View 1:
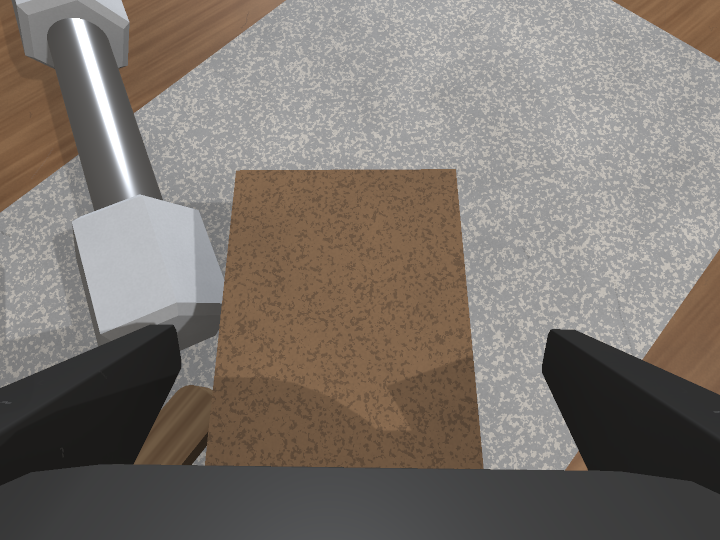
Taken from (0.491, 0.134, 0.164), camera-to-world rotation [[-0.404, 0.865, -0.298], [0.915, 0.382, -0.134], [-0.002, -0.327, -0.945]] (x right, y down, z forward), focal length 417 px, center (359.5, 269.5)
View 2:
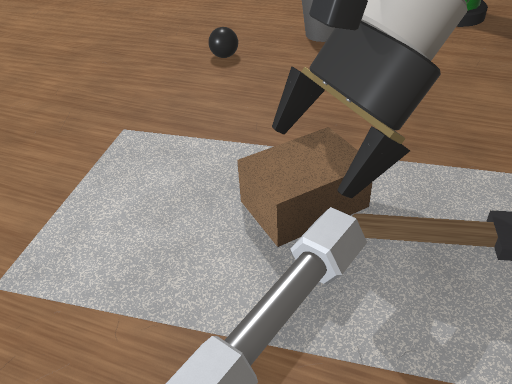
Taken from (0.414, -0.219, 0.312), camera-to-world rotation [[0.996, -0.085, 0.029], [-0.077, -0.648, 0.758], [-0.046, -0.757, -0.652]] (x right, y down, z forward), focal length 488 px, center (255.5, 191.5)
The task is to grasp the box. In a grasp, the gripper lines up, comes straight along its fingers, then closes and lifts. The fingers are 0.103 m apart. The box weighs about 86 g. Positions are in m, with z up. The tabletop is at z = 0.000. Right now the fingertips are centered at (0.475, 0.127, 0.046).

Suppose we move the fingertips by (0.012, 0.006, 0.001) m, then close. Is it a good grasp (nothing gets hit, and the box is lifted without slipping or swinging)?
Yes.

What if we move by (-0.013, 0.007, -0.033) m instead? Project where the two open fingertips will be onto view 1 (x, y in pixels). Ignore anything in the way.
(252, 336) and (536, 339)

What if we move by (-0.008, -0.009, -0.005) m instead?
(174, 311) and (516, 315)
